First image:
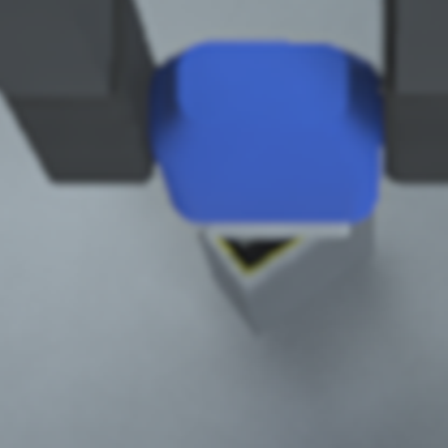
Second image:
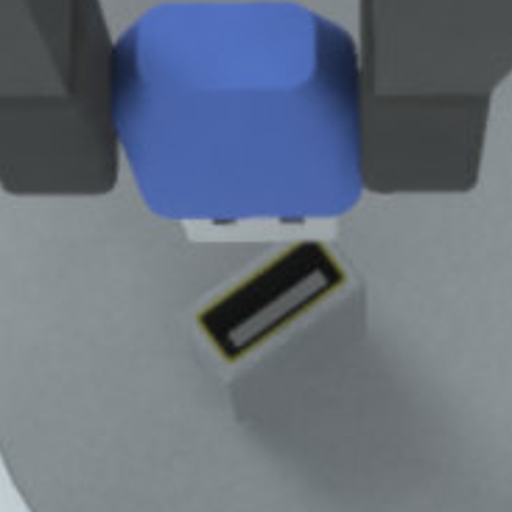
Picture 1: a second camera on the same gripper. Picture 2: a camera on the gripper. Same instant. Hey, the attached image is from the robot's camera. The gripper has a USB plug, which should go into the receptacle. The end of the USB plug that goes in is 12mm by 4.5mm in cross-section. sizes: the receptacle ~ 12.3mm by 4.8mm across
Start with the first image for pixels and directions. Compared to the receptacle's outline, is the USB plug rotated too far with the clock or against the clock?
with
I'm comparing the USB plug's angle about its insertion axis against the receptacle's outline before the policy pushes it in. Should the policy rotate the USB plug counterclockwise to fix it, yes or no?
Yes.
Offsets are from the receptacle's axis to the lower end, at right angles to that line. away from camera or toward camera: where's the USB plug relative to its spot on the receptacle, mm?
toward camera, 3.4 mm
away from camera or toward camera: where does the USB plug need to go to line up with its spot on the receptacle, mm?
away from camera, 3.4 mm
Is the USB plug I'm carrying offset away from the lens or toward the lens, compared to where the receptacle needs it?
It's offset toward the lens.
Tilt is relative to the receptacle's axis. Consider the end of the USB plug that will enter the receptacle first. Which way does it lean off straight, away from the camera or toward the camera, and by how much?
Away from the camera, 1.8°
